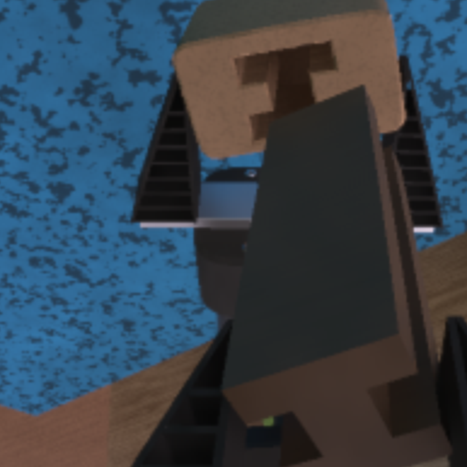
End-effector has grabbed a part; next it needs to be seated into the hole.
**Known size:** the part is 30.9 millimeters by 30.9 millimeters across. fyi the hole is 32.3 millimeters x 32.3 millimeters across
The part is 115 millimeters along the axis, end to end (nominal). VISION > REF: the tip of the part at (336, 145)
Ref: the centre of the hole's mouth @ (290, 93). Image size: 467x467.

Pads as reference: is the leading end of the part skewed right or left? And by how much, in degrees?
0 deg
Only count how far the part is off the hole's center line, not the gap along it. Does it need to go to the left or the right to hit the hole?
left
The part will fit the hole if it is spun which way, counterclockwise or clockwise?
clockwise
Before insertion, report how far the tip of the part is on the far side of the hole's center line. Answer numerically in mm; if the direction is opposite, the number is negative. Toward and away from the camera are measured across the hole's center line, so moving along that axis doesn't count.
+5
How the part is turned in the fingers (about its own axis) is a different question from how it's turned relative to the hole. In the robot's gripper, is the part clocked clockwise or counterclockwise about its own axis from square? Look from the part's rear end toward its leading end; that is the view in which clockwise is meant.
Counterclockwise
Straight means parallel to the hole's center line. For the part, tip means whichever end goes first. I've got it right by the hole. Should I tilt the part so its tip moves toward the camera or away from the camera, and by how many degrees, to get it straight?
Tip toward the camera, 5°
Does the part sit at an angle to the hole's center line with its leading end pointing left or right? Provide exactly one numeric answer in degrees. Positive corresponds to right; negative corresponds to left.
+1
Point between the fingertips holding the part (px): (345, 344)
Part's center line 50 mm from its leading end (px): (339, 228)
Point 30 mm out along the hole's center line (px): (287, 135)
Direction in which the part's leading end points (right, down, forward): [0.03, -0.62, 0.79]
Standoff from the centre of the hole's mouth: 26 mm
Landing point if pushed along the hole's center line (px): (335, 108)
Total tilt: 5 deg
